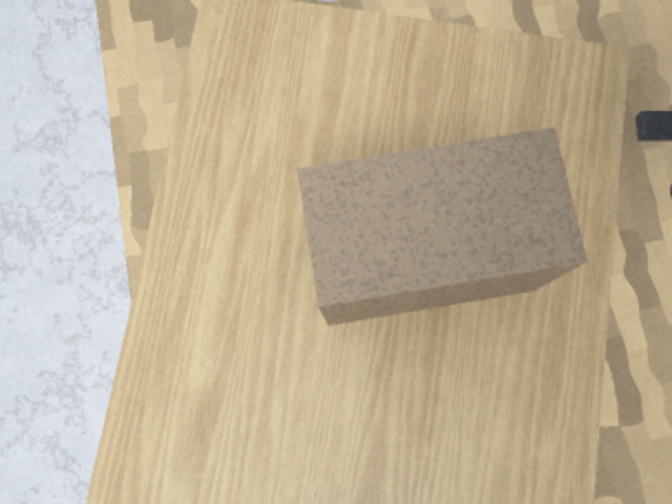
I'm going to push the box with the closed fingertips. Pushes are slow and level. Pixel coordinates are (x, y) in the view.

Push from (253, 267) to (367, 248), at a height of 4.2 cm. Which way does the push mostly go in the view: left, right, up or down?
right

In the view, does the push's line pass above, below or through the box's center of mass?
Through it

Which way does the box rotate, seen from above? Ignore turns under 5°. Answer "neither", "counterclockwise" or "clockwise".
neither
